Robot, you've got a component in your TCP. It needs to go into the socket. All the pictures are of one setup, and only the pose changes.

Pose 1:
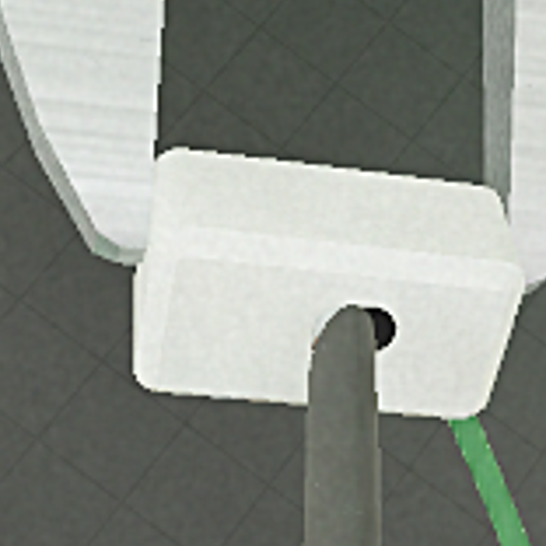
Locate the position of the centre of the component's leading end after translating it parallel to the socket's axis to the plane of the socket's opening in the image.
(340, 322)

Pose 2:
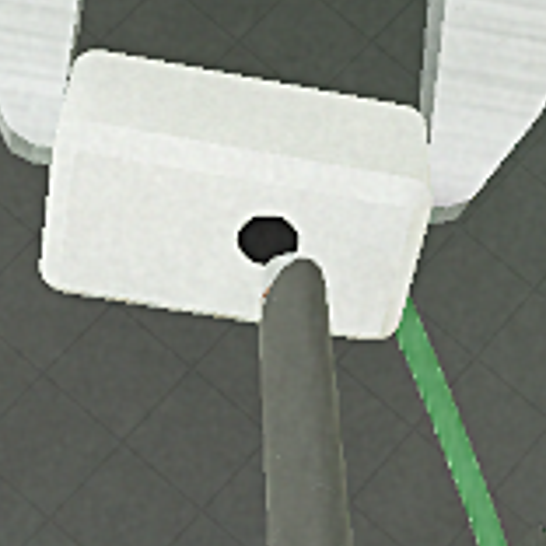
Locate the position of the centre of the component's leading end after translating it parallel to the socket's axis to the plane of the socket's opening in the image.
(290, 241)

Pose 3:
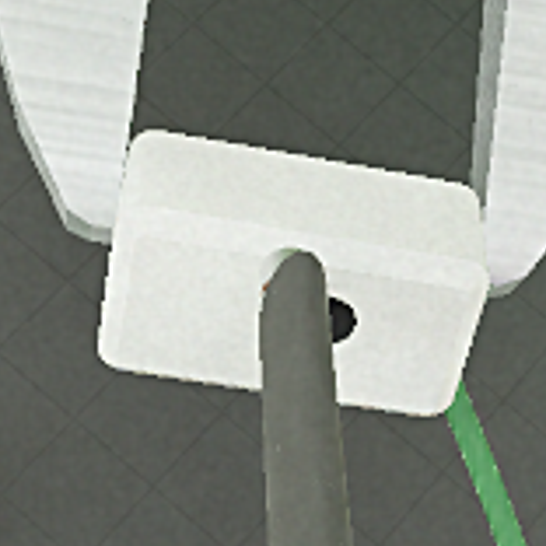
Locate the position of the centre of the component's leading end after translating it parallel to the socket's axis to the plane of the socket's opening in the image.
(289, 260)

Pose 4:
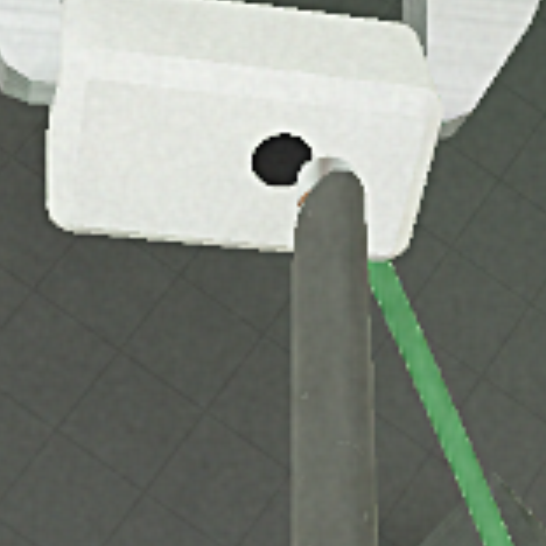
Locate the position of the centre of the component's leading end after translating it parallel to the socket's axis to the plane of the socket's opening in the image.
(313, 120)

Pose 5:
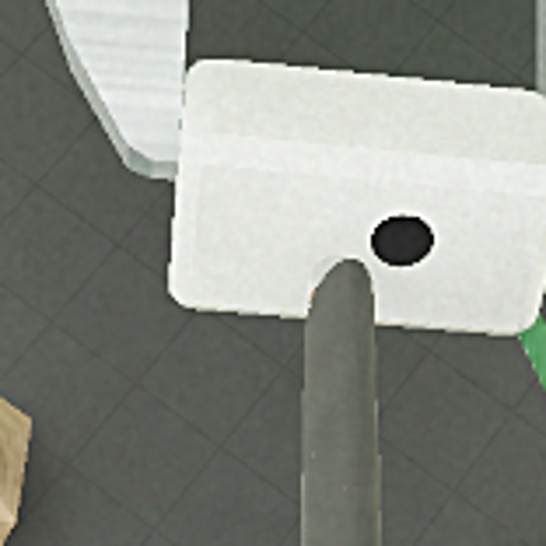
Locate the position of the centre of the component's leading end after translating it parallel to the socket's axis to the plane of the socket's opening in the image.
(338, 269)

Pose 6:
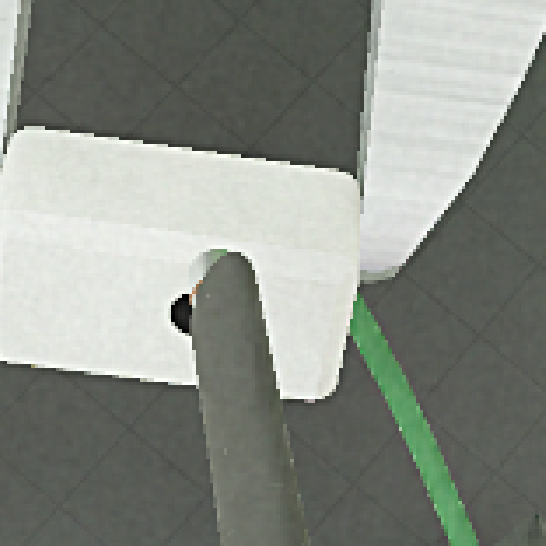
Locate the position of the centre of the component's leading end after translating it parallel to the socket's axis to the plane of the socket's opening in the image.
(221, 241)

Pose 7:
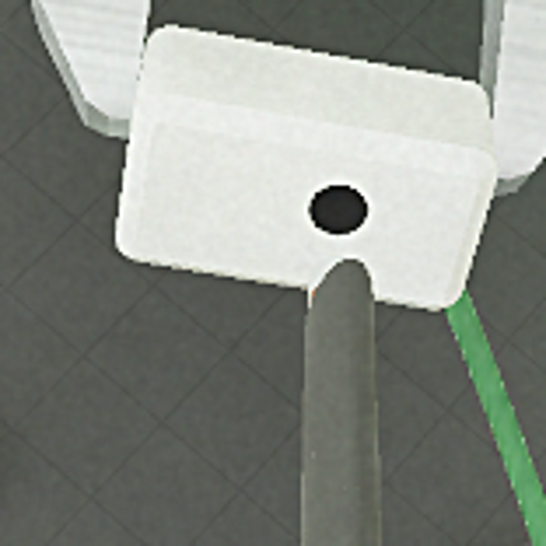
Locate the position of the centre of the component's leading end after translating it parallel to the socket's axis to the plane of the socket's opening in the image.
(338, 210)

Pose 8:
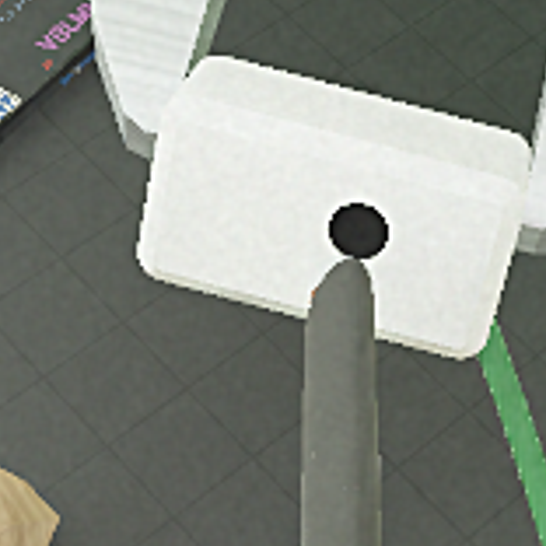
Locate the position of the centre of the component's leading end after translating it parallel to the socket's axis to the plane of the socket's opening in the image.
(349, 250)
